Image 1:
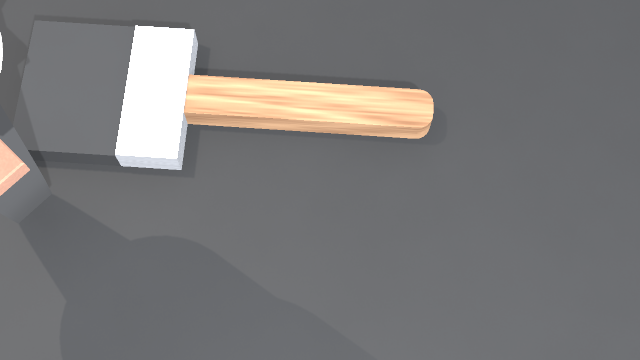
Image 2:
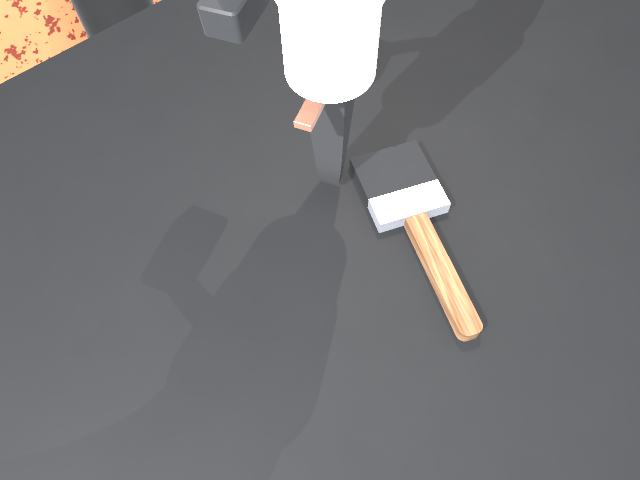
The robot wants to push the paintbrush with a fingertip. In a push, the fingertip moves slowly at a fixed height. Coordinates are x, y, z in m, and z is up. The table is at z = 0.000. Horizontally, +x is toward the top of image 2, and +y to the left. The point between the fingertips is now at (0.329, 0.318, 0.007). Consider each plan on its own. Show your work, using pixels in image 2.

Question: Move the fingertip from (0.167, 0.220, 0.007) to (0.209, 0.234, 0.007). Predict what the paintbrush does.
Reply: Center of mass: (412, 213)
Path: (472, 366) to (445, 310)
Looking along the push, its line passes 0.010 m left of the center of mass.
The fingertip meets that side 45° from head-on, so it slides along it, and the force ends up near the center of mass.
Answer: It slides along with almost no turn.

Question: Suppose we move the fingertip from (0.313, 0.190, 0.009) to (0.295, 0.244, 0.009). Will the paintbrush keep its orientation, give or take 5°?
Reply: Center of mass: (412, 213)
Path: (485, 192) to (422, 210)
Looking along the push, its line passes 0.001 m left of the center of mass.
That leaves almost no lever to turn it.
Answer: Yes
